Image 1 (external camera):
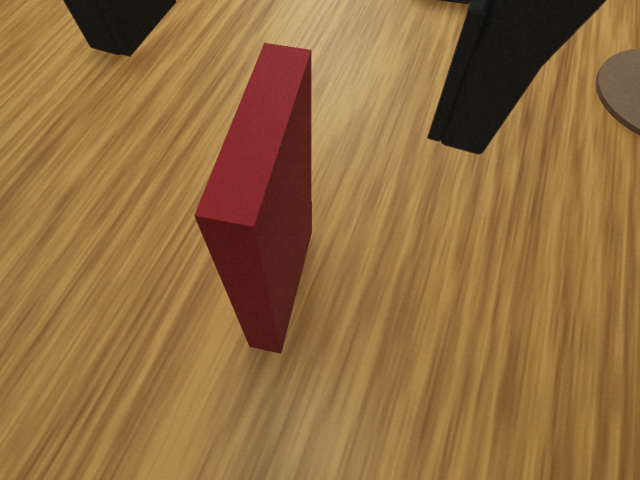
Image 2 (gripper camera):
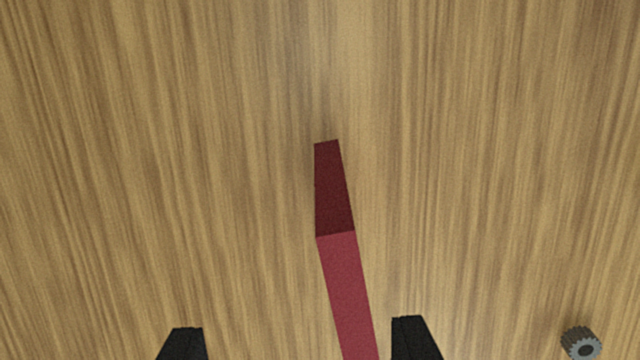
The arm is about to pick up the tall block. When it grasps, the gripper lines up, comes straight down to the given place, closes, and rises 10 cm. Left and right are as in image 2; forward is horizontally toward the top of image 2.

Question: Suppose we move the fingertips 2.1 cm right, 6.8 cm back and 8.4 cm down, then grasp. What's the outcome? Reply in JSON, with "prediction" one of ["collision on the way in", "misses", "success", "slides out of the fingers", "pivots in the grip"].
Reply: {"prediction": "misses"}

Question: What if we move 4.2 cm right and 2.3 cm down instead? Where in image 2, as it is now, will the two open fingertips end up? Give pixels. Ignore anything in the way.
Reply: [335, 302] and [494, 293]

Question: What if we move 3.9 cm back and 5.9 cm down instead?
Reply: [243, 320] and [364, 313]

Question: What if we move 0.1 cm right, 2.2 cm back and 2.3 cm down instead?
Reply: [229, 349] and [380, 341]

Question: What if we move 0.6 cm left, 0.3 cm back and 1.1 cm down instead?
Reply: [196, 332] and [366, 323]
